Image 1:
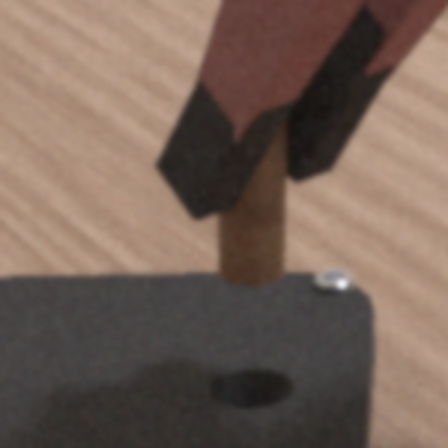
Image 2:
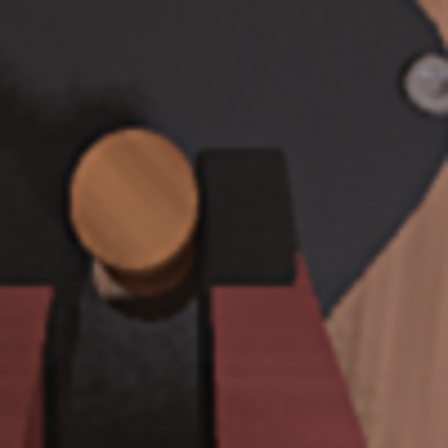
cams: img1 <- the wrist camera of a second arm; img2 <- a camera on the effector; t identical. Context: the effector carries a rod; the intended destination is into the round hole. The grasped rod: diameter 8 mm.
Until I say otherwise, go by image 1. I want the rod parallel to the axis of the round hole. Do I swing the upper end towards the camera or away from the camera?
Away
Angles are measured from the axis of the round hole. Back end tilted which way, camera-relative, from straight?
Toward the camera.
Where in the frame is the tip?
(251, 269)
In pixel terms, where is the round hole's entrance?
(251, 388)
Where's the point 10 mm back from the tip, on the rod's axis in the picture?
(251, 192)
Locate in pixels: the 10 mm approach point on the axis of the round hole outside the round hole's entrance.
(246, 313)
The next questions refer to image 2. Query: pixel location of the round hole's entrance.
(150, 255)
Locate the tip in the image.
(146, 238)
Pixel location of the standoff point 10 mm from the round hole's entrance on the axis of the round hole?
(148, 233)
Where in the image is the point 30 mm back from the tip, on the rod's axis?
(133, 198)
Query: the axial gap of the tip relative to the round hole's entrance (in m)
0.016 m
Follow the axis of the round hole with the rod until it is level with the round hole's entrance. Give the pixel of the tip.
(149, 273)
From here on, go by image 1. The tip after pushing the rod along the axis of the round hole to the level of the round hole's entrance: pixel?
(259, 392)
